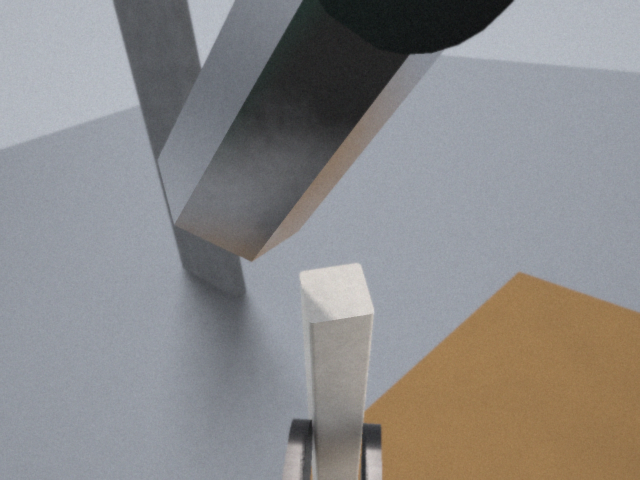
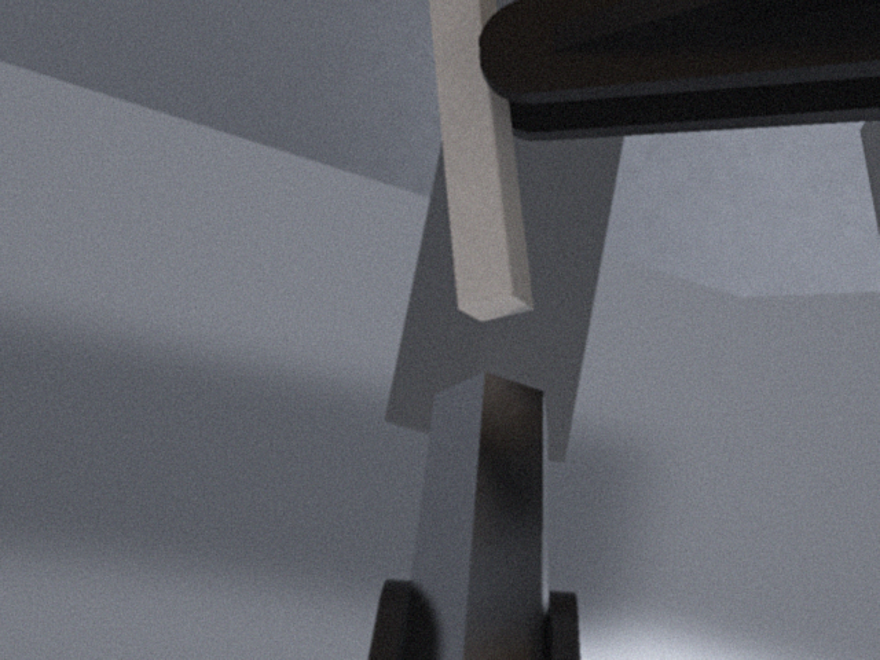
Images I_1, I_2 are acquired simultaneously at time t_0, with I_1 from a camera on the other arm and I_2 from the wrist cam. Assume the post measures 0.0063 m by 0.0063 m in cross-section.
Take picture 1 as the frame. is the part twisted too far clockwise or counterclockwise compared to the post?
clockwise
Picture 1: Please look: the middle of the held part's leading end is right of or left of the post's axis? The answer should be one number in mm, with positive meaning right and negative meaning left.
-9
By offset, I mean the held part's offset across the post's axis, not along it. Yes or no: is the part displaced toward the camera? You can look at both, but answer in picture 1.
No
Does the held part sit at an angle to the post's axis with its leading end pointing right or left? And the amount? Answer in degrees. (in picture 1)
left, 31°
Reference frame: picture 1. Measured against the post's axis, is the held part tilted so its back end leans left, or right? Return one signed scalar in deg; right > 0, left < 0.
31
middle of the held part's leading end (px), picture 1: (229, 199)
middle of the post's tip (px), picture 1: (335, 291)
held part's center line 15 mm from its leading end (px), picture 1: (310, 72)
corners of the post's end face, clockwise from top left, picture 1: (298, 271), (360, 262), (375, 313), (309, 323)
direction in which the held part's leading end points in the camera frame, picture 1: [-0.50, 0.59, 0.63]
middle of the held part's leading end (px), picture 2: (492, 411)
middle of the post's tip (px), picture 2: (496, 308)
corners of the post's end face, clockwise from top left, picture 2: (456, 308), (512, 295), (535, 309), (481, 321)
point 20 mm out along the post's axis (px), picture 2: (517, 500)
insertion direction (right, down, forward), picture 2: [-0.08, -0.96, 0.28]
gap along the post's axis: 9 mm
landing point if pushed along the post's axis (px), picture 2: (484, 335)
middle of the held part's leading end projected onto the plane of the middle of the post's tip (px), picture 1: (240, 262)
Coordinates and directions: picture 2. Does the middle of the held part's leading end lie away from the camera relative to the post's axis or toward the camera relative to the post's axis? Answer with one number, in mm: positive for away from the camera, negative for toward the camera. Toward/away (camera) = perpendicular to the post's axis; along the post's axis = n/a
10
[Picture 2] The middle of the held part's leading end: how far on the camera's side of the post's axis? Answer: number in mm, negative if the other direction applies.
-10
